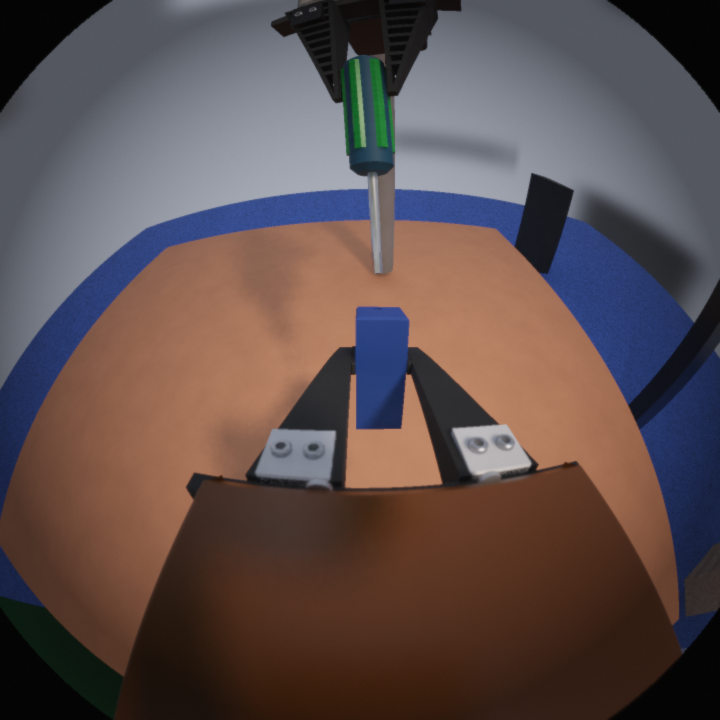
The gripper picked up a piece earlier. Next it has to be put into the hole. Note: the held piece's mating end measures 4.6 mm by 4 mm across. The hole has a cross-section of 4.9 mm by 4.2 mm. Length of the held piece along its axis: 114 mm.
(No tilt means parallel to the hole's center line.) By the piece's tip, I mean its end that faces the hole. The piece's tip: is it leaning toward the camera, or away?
away
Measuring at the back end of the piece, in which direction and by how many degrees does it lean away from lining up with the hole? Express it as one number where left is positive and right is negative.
+3°
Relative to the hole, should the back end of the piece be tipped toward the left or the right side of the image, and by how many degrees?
Toward the right side, 3 degrees
